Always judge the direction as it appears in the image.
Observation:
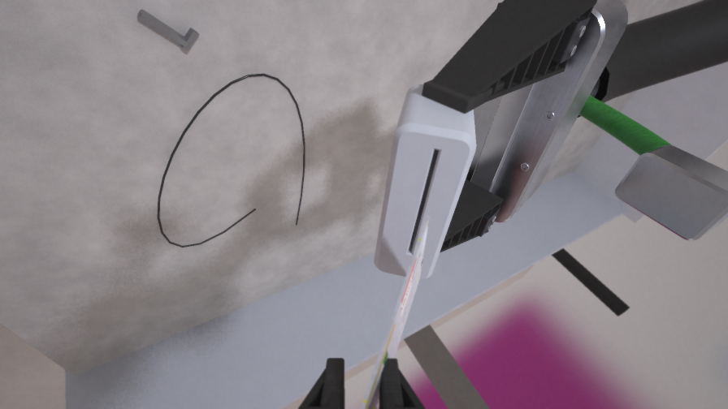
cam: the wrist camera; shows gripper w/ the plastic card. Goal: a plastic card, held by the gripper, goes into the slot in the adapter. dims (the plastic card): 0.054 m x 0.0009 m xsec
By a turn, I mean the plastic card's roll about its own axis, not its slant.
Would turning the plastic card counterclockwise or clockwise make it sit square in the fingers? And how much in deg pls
5° clockwise
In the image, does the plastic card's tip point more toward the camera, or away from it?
away
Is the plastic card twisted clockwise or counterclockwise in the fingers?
counterclockwise
